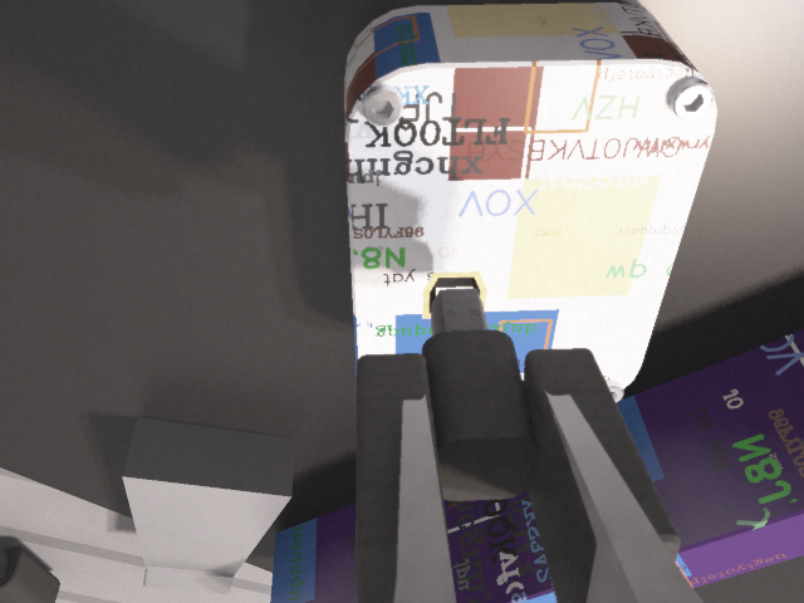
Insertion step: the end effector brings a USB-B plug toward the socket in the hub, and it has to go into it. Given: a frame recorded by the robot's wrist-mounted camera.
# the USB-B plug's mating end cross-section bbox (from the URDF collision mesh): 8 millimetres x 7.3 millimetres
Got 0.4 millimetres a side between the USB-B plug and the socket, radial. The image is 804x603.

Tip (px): (456, 305)
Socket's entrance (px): (454, 295)
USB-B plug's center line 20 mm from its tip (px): (472, 402)
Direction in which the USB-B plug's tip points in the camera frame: [-0.05, -0.67, 0.74]
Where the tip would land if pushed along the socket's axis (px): (450, 268)
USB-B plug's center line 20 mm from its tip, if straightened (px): (472, 402)
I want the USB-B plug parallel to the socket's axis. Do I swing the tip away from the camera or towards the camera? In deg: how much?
0 degrees
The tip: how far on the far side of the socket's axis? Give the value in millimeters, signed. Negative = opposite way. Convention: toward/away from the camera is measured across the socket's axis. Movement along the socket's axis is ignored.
-5.9
